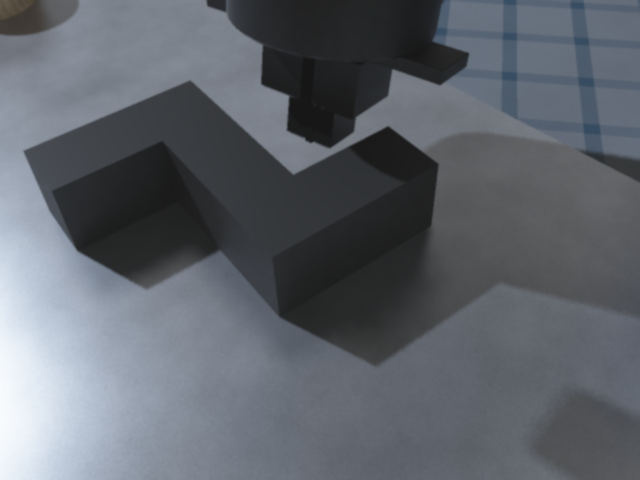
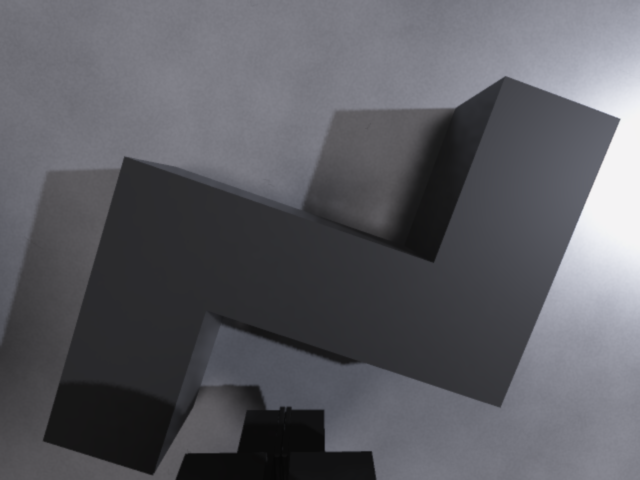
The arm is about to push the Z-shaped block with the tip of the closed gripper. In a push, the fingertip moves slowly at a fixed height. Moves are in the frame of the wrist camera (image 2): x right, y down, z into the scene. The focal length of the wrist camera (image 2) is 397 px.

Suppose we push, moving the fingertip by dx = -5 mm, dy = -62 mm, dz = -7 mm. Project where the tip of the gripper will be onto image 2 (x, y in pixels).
(265, 220)

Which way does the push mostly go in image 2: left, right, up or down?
up

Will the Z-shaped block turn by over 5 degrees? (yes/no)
yes

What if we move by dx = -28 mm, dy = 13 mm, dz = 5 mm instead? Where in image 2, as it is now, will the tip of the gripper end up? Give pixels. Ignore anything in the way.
(196, 466)
